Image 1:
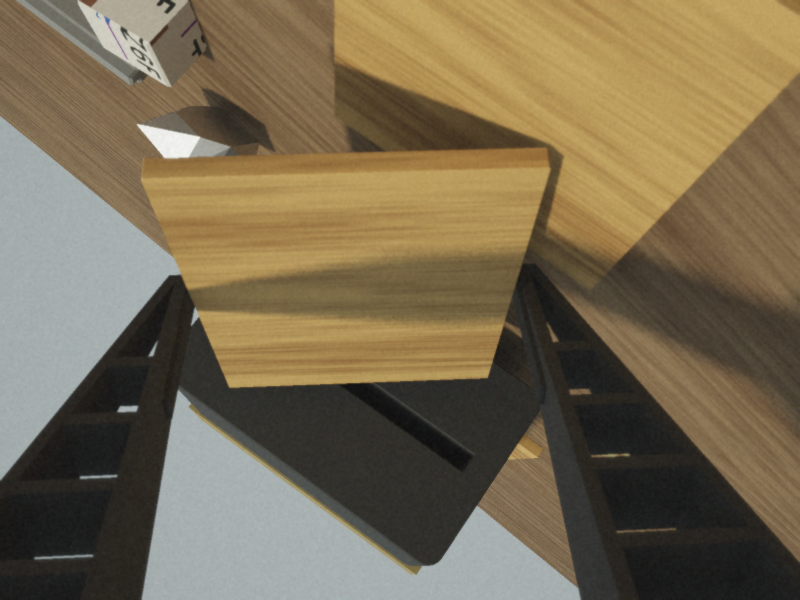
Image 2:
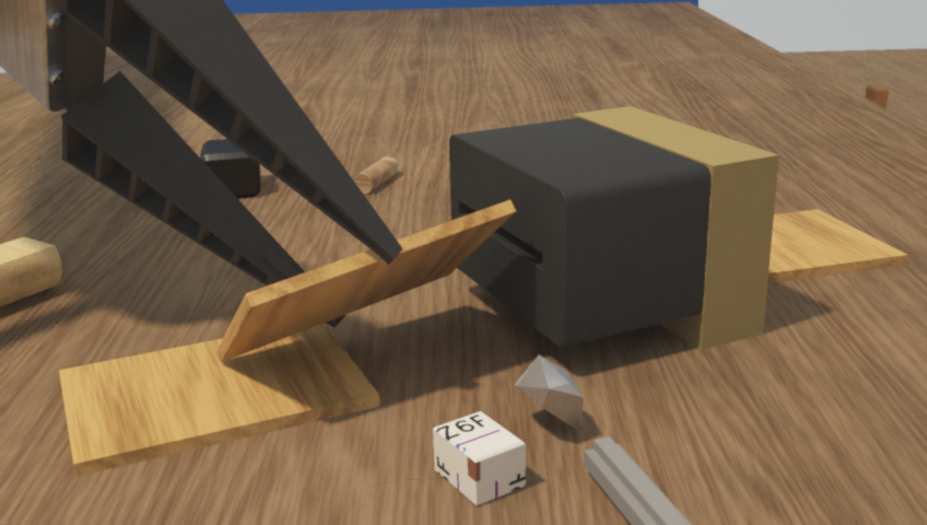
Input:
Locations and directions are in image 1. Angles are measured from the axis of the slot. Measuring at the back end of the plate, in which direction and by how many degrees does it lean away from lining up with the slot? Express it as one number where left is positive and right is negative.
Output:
+2°
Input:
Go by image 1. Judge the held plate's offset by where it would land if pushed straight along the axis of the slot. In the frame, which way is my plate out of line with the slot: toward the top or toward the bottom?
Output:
top
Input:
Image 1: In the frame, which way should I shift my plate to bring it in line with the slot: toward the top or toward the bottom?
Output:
bottom
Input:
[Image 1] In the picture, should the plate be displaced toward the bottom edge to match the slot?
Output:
Yes
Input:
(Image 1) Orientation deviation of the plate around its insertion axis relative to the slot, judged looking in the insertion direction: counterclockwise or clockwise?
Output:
counterclockwise
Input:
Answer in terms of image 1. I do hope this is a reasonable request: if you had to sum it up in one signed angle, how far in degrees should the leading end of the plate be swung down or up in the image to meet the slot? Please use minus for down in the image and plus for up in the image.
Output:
+10°
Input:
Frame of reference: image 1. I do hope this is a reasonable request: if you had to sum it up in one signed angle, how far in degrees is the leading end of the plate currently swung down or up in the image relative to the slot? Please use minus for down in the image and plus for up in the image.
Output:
-10°
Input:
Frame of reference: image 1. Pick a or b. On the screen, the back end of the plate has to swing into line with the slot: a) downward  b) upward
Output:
a
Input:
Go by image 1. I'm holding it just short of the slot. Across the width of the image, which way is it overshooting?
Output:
To the left.
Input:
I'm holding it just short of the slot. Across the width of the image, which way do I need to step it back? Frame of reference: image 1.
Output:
To the right.
